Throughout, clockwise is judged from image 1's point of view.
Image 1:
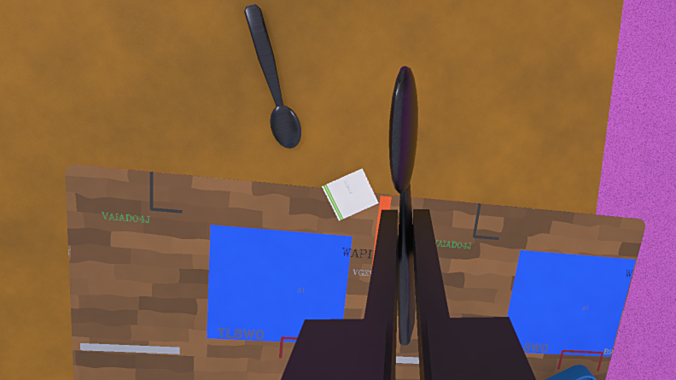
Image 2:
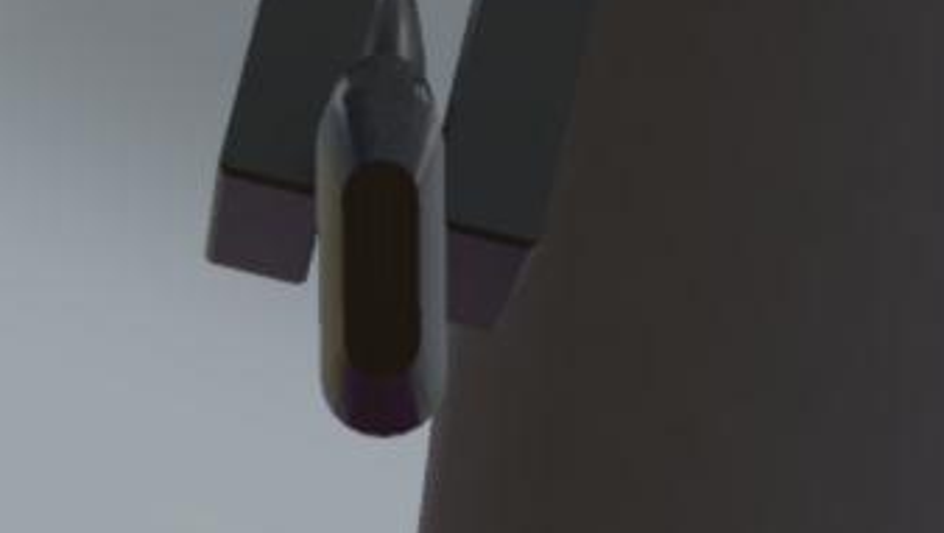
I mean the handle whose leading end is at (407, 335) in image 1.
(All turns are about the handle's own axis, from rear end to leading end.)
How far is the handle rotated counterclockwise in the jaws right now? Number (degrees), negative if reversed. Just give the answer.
-15

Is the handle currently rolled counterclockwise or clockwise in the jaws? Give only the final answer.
Clockwise
